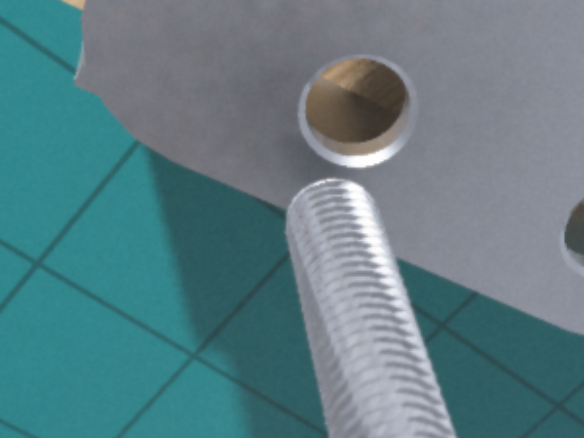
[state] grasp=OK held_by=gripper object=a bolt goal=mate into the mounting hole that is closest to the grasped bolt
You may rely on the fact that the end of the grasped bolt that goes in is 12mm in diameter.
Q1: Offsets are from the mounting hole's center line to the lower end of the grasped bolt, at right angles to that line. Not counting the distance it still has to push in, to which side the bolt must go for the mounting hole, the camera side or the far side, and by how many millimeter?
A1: To the camera side, 9.8 mm.
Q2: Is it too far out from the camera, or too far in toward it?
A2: Too far out from the camera, 9.8 mm.
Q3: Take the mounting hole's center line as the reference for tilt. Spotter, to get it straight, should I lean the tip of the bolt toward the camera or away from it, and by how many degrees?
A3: Away from the camera, 2°
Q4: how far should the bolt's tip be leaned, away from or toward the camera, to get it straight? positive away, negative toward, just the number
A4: +2°
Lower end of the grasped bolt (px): (331, 217)
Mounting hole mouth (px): (358, 112)
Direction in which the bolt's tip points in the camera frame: [-0.18, -0.57, 0.80]
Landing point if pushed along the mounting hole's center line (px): (326, 190)
